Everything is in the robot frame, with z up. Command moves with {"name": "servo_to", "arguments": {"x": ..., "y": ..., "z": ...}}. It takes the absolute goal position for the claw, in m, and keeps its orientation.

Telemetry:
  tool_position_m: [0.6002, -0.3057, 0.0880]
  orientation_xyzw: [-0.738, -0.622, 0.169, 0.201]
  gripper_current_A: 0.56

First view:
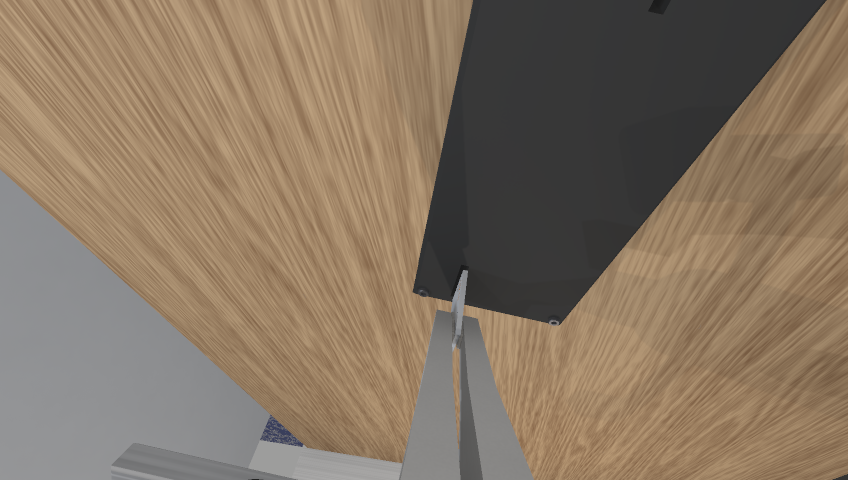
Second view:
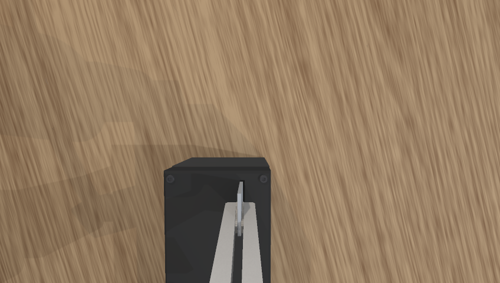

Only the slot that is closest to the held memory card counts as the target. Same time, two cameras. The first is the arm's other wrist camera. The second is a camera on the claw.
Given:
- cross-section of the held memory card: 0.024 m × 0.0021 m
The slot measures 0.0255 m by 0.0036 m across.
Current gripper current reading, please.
0.56 A
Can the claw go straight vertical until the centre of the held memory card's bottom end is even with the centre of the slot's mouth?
{"name": "servo_to", "arguments": {"x": 0.6002, "y": -0.3057, "z": 0.0863}}
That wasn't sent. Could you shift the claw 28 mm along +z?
{"name": "servo_to", "arguments": {"x": 0.6002, "y": -0.3057, "z": 0.1160}}
